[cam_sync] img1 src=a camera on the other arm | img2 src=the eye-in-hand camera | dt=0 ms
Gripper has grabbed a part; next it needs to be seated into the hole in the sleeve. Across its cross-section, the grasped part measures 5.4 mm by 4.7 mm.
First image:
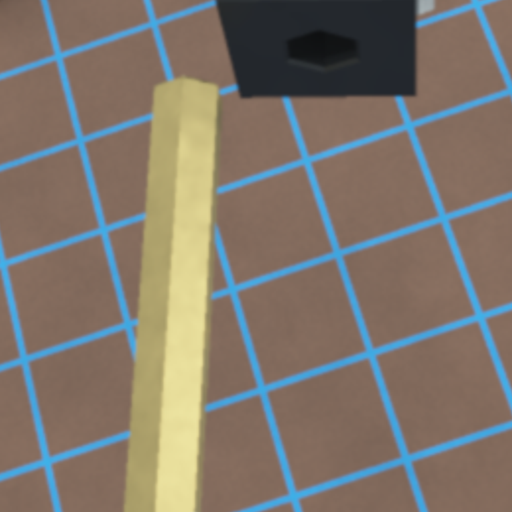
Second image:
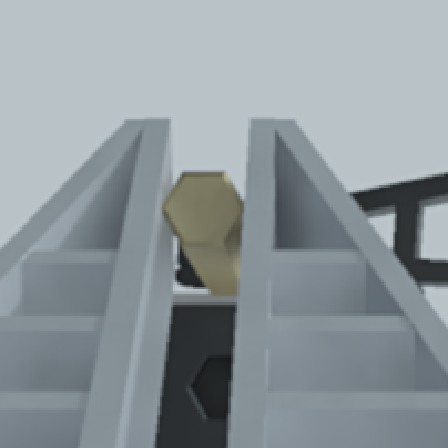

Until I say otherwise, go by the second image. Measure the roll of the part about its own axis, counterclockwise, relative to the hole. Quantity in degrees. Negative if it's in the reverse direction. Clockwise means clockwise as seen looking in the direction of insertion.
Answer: 0

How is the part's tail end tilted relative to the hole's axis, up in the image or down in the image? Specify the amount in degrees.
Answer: 0°

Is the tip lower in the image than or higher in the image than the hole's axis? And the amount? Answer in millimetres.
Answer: 9.7 mm higher

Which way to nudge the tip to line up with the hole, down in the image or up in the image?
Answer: Down

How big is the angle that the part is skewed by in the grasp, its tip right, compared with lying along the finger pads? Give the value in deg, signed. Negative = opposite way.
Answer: 0

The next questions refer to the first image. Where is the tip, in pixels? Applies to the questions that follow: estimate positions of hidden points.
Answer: x=189, y=90

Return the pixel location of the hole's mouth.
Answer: x=321, y=51

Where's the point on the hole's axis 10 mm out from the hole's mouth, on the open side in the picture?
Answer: x=318, y=175

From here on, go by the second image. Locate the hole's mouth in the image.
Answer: x=224, y=386

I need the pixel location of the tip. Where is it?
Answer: x=228, y=268

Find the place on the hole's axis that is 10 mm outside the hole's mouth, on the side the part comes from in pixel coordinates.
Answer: x=220, y=384

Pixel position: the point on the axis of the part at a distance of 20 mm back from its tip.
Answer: x=219, y=247

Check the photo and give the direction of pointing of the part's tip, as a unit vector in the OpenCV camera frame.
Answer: [0.00, 0.14, 0.99]

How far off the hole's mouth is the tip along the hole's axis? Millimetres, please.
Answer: 3.3 mm

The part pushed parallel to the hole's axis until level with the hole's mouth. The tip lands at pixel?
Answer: x=229, y=271

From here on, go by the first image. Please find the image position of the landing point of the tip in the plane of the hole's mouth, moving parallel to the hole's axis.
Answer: x=191, y=50
